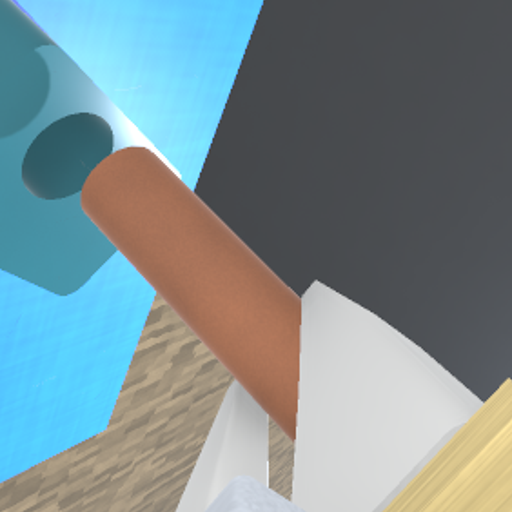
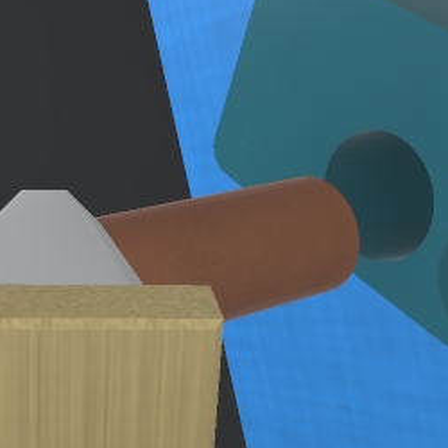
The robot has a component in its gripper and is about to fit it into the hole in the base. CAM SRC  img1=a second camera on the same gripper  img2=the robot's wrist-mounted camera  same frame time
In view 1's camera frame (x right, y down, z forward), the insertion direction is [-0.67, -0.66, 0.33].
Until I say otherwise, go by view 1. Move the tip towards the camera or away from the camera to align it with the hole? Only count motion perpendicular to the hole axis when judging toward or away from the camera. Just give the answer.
away
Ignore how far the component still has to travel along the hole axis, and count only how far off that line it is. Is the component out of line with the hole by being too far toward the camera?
Yes
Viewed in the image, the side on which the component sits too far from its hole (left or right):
Right
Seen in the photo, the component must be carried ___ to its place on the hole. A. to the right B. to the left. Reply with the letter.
B
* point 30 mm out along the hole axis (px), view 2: (283, 218)
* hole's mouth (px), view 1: (69, 157)
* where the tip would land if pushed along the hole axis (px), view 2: (372, 218)
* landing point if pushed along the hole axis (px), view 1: (79, 142)
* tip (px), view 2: (311, 234)
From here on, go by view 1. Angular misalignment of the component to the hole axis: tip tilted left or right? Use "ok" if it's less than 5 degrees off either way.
ok
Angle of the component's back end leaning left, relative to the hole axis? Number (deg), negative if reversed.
1
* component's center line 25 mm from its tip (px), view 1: (173, 239)
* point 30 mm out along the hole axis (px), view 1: (129, 220)
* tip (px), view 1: (120, 183)
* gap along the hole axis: 20.3 mm
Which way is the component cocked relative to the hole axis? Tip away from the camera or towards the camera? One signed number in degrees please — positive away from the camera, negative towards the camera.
0
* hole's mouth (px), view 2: (376, 196)
